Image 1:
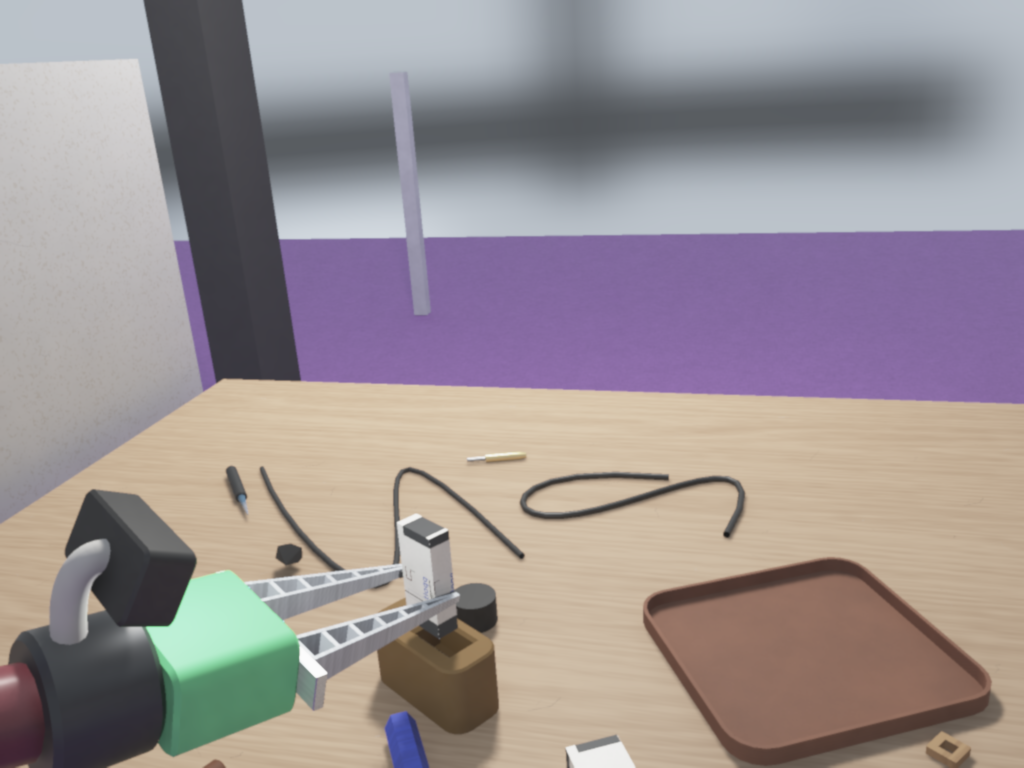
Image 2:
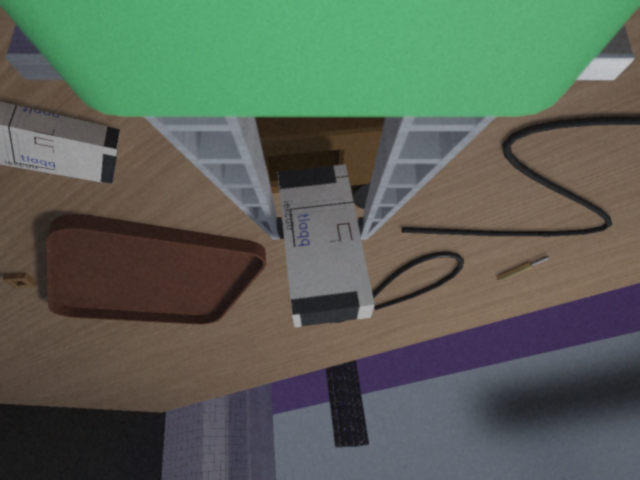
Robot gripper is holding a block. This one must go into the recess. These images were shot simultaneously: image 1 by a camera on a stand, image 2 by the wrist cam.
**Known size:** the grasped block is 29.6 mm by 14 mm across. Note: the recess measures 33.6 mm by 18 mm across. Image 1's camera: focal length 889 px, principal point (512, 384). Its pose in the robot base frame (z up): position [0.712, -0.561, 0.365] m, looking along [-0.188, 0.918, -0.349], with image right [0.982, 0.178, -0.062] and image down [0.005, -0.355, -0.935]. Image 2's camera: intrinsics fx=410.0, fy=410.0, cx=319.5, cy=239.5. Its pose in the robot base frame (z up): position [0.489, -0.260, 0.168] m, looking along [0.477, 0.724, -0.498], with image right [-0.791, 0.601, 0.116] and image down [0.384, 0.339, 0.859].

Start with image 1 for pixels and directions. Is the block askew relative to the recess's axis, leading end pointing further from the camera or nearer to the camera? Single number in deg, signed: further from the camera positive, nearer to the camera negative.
-1
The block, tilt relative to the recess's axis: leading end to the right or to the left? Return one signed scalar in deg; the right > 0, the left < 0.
0
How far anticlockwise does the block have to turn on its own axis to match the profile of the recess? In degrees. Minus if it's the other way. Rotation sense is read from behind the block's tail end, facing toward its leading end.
0
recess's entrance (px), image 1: (443, 635)
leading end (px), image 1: (432, 623)
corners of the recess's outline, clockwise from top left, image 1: (414, 630), (437, 617), (473, 640), (449, 654)
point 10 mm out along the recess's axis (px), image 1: (442, 621)
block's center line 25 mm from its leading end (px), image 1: (428, 586)
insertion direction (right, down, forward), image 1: [0.06, 0.93, 0.35]
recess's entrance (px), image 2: (303, 169)
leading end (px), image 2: (312, 178)
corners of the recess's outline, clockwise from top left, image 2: (265, 159), (339, 152), (338, 177), (270, 184)
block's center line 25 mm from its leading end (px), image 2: (319, 225)
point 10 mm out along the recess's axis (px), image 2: (305, 186)
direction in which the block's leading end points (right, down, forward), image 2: [-0.13, -0.86, 0.49]
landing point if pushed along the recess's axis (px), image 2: (310, 162)
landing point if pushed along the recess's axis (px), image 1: (434, 636)
